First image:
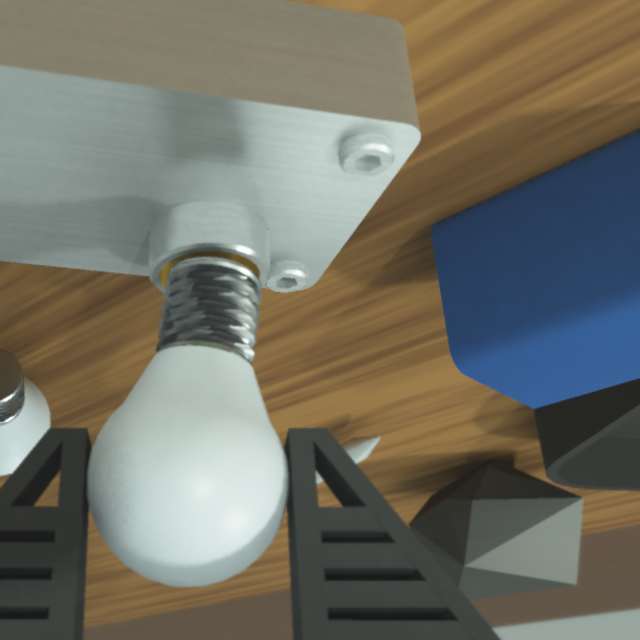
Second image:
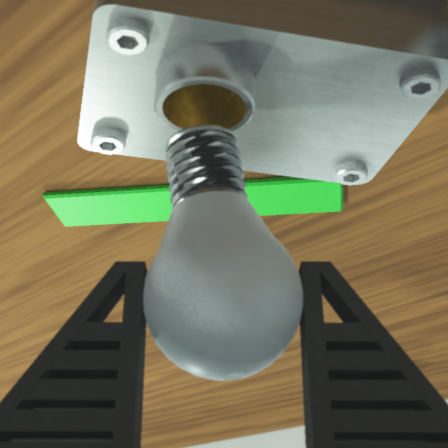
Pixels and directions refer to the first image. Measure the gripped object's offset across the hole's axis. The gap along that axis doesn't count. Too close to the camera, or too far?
Too close.

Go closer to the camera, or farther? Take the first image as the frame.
Farther.

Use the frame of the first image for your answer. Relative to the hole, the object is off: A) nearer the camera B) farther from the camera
A

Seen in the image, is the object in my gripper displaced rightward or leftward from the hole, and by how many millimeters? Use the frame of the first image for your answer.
Rightward, 1 mm

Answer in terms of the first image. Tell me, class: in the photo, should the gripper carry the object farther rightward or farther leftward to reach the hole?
It should carry it farther leftward.

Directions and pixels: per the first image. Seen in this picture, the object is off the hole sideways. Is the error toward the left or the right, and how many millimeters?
Toward the right, 1 mm

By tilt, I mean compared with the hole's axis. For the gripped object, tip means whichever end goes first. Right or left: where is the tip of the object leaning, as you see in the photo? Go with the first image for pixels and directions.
right
